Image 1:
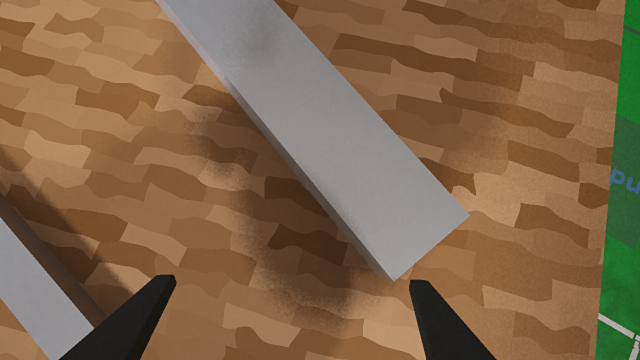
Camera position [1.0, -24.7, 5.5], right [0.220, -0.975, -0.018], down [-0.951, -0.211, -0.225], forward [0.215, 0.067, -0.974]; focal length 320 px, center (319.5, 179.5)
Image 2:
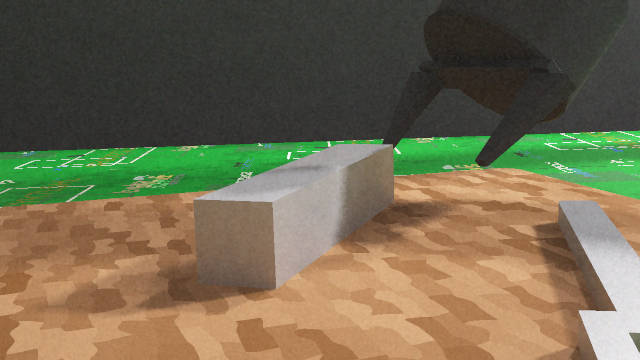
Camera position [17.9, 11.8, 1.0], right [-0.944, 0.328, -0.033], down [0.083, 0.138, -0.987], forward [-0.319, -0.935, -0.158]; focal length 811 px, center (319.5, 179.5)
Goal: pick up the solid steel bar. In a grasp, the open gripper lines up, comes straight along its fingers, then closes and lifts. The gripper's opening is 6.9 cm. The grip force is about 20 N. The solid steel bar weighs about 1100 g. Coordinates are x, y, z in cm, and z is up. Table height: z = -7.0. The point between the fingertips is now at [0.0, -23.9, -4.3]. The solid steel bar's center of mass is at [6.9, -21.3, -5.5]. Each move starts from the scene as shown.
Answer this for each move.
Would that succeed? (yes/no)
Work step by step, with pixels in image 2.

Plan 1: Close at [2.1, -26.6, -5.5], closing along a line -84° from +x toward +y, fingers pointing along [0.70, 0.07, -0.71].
Open fingertips: [340, 168] and [403, 184]
Their height above the table: 1.5 cm
Way in: clear.
The fingers overlap it by 2.0 cm from their tips.
They meet a corner or a slope.
That's too steep for friction to hold.
Answer: no

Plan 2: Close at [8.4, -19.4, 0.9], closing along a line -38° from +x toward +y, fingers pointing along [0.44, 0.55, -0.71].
Open fingertips: [211, 57] and [373, 52]
Their height above the table: 7.9 cm
Way in: clear.
Between the pads: nothing. They close 6.6 cm to the side of it.
Answer: no
